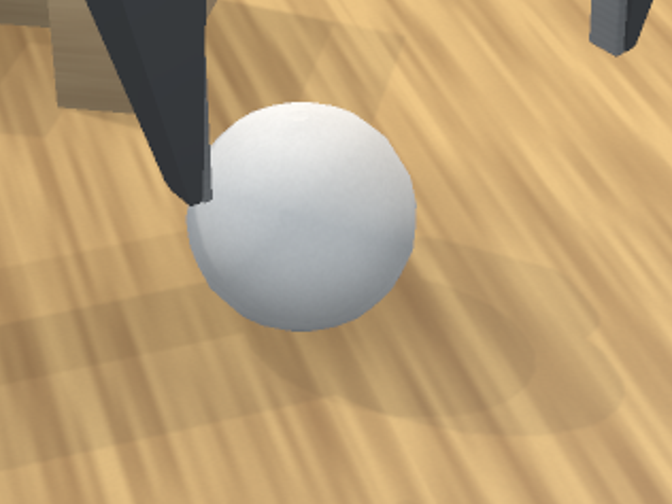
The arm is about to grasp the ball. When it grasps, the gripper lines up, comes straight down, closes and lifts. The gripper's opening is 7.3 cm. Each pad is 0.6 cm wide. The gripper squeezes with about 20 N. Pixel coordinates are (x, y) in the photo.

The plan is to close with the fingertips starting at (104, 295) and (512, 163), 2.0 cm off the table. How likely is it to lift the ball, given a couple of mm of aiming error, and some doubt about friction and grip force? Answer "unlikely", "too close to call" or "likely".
likely
